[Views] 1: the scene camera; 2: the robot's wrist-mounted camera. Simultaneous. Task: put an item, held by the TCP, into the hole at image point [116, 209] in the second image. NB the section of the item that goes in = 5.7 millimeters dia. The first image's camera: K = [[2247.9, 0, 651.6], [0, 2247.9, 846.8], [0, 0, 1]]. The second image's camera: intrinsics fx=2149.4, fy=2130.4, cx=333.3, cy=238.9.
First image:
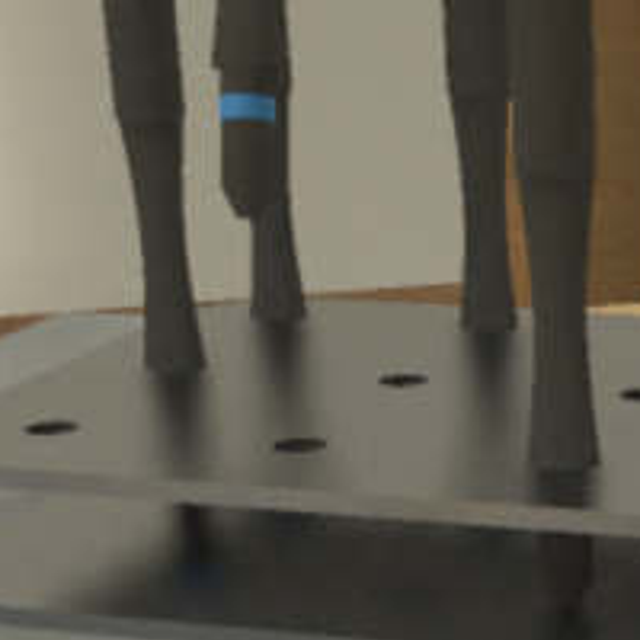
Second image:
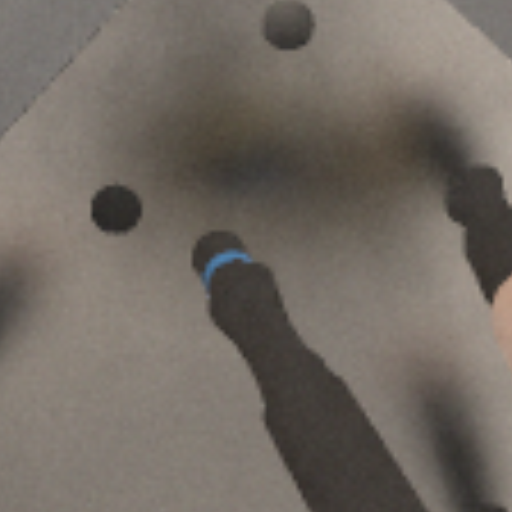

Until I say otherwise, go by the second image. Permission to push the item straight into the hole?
No. Swing the item's tail end 12 deg to the left and 8 deg toward the top of the picture, pivoting on its tip. Shift the item 11.6 mm to the left. Then push it straight in.
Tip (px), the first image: (248, 218)
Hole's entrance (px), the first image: (299, 445)
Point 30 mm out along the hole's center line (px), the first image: (276, 150)
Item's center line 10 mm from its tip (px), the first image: (247, 119)
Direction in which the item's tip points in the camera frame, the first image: [-0.02, 0.98, 0.19]
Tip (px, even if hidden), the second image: (212, 246)
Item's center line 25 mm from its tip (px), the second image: (262, 331)
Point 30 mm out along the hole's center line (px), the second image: (97, 262)
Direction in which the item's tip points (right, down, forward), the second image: [-0.24, -0.33, 0.91]
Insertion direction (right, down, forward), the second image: [-0.04, -0.19, 0.98]
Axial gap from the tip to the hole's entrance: 21.7 mm
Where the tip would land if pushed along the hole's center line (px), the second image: (216, 209)
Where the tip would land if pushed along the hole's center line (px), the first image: (266, 420)
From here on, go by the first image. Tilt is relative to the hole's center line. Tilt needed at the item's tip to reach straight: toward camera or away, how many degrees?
Away, 14°
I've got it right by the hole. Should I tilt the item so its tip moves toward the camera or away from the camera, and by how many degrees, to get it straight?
Tip away from the camera, 14°
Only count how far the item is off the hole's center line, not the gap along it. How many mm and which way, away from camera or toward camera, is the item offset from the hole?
11.1 mm away from the camera.
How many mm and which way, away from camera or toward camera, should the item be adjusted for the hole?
11.1 mm toward the camera.
